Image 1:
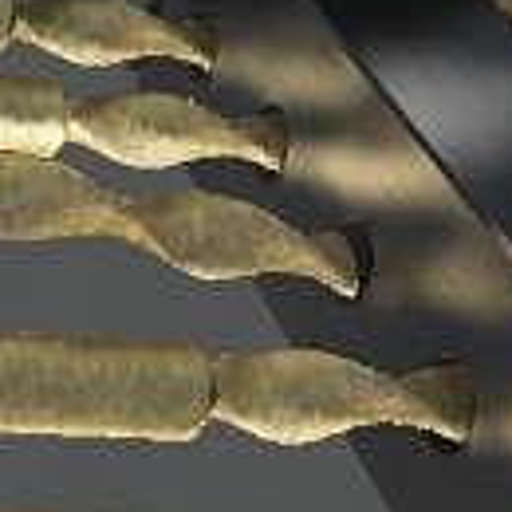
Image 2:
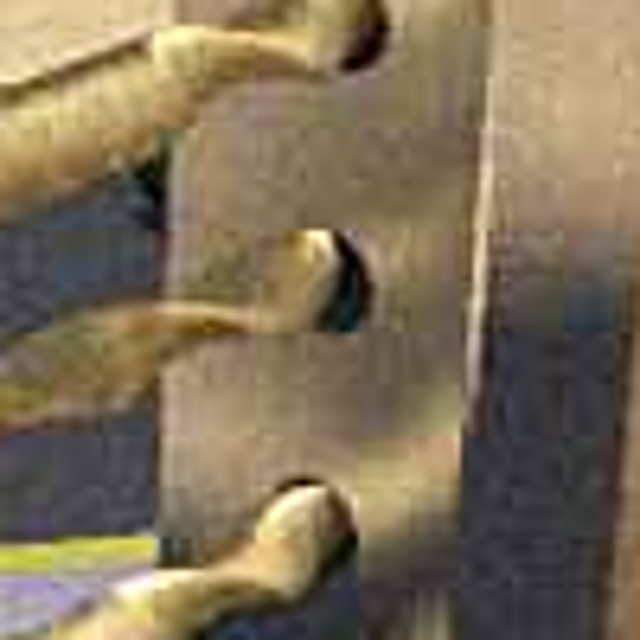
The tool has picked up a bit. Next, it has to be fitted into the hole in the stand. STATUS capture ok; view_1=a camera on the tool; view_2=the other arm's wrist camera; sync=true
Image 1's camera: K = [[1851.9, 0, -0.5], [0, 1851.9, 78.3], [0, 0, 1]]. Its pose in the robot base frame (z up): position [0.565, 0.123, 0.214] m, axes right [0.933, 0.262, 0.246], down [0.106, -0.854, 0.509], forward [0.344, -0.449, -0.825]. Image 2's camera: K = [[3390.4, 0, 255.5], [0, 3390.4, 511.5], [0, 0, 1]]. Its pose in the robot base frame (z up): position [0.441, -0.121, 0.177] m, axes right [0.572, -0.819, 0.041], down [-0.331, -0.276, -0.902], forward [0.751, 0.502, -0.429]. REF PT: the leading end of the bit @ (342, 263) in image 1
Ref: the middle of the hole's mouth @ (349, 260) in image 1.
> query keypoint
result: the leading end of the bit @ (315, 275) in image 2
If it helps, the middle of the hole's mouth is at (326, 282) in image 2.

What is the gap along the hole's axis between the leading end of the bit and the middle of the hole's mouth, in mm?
1 mm

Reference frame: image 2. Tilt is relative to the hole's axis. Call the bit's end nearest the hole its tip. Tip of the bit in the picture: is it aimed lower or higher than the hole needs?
lower

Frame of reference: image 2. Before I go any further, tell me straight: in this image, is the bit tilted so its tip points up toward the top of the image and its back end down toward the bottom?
No

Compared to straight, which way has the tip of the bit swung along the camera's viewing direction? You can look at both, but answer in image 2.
Toward the camera

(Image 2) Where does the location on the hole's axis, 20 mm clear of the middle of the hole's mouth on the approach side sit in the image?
(190, 350)

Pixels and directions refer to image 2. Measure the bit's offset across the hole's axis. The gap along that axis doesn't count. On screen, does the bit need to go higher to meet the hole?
No

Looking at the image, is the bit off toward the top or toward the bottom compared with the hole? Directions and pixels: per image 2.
It's off toward the top of the image.

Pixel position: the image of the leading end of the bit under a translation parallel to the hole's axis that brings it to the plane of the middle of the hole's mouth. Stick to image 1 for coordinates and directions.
(353, 264)

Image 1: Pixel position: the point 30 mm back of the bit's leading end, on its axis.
(94, 212)

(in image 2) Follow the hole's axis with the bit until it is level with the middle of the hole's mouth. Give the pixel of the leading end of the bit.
(324, 270)

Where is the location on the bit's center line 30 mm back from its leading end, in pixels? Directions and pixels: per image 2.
(70, 375)

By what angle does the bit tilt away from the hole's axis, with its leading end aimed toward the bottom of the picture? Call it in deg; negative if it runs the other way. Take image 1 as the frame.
6

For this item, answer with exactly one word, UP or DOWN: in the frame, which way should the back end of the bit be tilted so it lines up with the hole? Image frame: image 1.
DOWN

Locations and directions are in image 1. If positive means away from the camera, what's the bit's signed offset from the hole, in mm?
-1 mm

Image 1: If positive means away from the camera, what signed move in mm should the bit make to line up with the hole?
+1 mm
